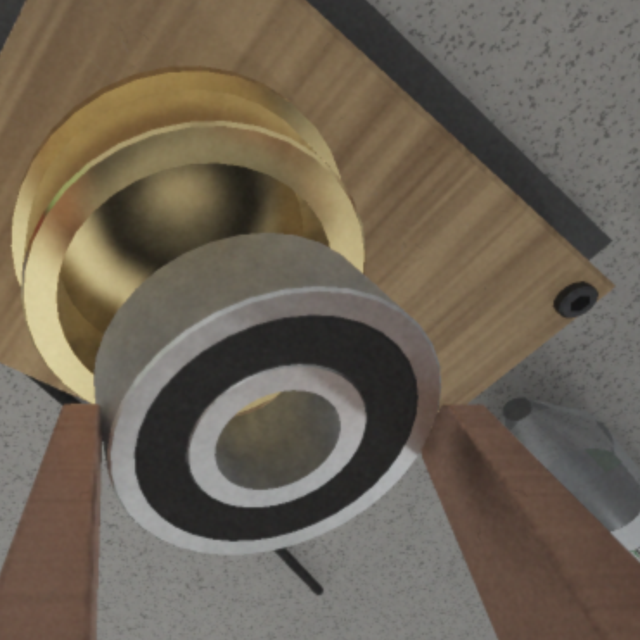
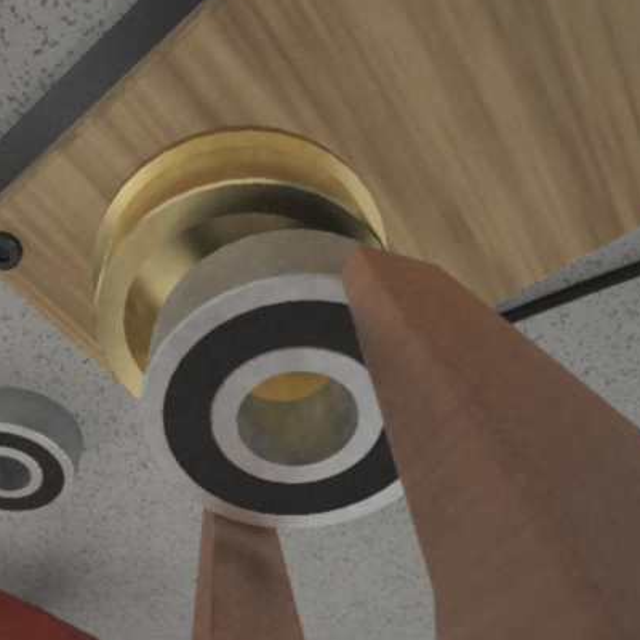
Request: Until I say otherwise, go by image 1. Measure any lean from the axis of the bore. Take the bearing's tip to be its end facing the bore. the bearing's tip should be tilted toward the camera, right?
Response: yes

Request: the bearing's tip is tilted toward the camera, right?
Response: no

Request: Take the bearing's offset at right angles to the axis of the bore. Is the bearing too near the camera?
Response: No

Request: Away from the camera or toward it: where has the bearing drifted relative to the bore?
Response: Away from it

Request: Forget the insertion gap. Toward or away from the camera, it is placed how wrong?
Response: Too far away from the camera

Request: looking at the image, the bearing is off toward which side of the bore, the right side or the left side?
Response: the right side

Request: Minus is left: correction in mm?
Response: -2.3 mm

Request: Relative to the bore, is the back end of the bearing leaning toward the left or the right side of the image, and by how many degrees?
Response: Toward the right side, 6 degrees
